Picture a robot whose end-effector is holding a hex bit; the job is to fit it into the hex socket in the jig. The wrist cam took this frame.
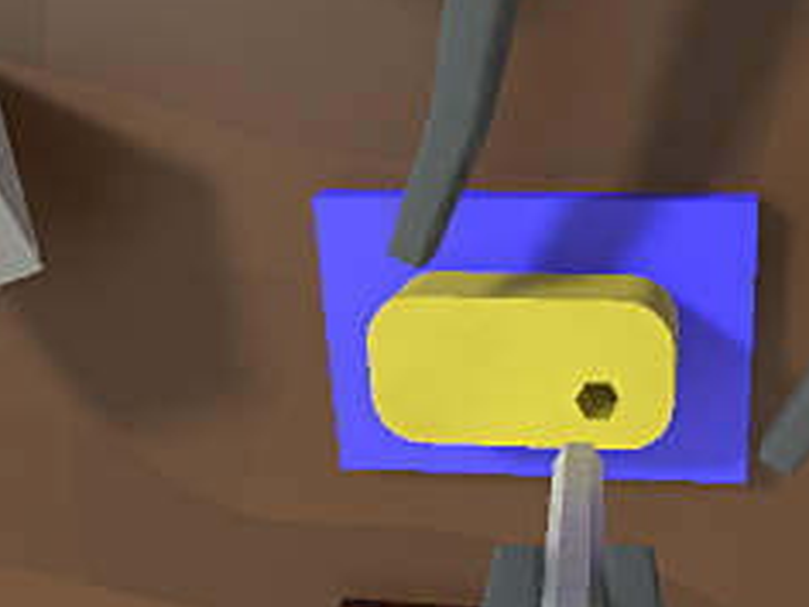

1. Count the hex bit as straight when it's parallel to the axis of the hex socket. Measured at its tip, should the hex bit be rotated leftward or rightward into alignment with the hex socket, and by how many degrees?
Rightward, 6.0°

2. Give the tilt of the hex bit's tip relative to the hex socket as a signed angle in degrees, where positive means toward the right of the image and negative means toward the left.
-6.0°

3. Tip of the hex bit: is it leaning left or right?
Left.

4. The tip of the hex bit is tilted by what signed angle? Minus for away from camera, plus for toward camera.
-2.0°
